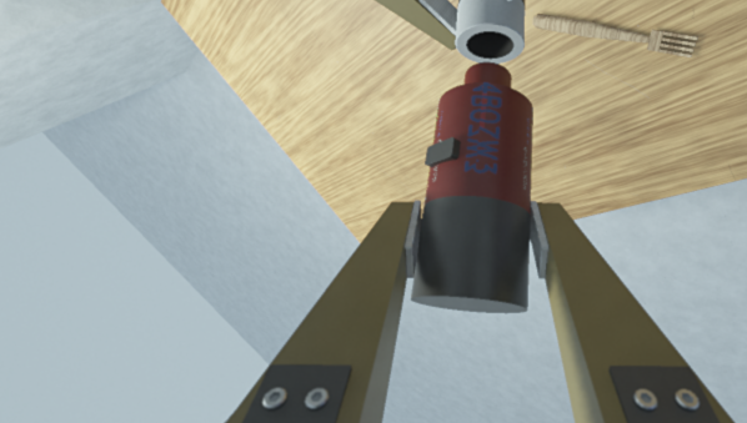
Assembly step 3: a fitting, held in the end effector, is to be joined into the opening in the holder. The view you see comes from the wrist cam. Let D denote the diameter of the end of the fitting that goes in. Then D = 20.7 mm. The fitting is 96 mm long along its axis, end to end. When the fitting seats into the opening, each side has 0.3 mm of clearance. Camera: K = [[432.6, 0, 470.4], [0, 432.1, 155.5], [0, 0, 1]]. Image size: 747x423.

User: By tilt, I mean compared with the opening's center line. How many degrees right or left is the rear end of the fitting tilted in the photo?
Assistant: 2° left.

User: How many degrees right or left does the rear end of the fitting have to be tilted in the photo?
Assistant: 2° right.

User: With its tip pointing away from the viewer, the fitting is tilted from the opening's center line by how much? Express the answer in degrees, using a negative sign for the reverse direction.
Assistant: 5

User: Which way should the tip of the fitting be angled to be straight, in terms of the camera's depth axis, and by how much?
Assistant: Toward the camera, 5°
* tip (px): (488, 75)
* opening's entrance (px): (489, 45)
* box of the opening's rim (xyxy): [466, 31, 513, 58]
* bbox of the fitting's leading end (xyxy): [466, 61, 510, 88]
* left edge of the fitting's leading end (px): (466, 74)
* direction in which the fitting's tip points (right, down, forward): [0.09, -0.90, 0.43]
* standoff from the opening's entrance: 13.6 mm
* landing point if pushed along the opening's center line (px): (489, 49)
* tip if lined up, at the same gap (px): (489, 72)
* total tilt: 6°
